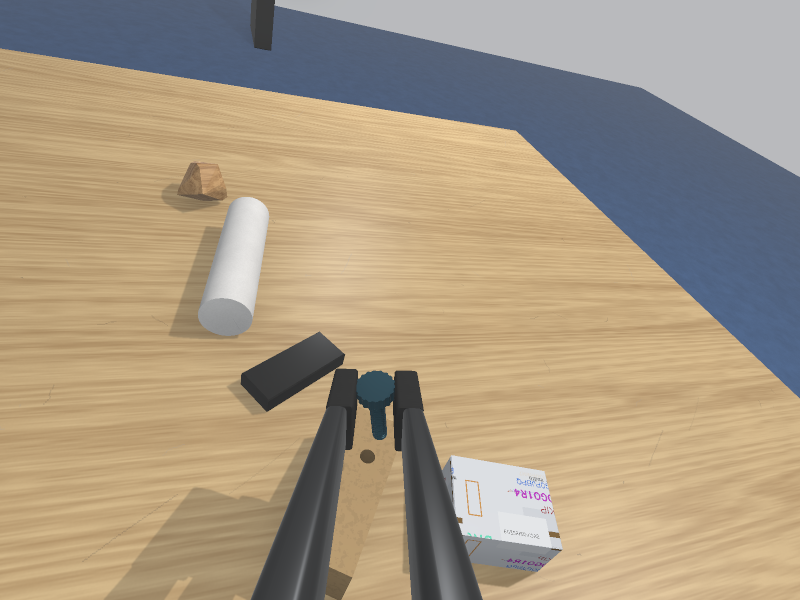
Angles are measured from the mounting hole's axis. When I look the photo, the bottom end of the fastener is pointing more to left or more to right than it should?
right

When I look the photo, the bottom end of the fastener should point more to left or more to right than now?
left

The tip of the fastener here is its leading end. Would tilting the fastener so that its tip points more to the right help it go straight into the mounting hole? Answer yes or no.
no

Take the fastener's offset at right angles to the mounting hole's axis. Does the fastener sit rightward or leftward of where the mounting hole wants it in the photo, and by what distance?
Rightward, 1 mm

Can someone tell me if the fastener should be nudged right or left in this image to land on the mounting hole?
It should be nudged left.

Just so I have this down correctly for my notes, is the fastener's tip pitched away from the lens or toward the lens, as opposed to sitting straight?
Away
